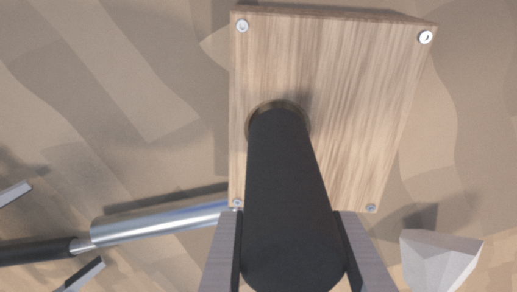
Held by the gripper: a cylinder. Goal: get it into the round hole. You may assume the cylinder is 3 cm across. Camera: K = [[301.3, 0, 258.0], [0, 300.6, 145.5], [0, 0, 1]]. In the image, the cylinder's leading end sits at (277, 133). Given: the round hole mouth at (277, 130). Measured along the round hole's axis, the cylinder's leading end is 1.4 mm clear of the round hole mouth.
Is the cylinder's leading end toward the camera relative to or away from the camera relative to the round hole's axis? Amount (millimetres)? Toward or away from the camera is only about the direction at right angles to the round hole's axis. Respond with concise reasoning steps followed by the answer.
Leading end at (277, 133), round hole at (277, 130)
Gap along the axis ≈ 1.4 mm
Pushed straight in, it lands at (277, 132)
Its miss has a component of 2.5 px away from the camera
Scale that way ≈ 1.72 px/mm
Offset = 2.5 / 1.72 = 1.5 mm
=> 1.5 mm away

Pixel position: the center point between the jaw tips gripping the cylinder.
(287, 215)

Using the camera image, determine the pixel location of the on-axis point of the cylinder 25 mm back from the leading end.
(280, 159)

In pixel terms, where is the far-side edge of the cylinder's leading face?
(280, 155)

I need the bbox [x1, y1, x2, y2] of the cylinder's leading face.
[252, 110, 302, 155]

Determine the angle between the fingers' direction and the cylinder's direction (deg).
0

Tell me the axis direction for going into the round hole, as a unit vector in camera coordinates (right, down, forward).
[0.00, -0.50, 0.87]

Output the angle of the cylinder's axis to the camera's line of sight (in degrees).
28

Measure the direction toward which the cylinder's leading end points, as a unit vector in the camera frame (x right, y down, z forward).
[0.00, -0.50, 0.87]

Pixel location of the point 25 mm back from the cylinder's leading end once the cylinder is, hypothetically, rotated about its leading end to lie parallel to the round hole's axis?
(280, 159)
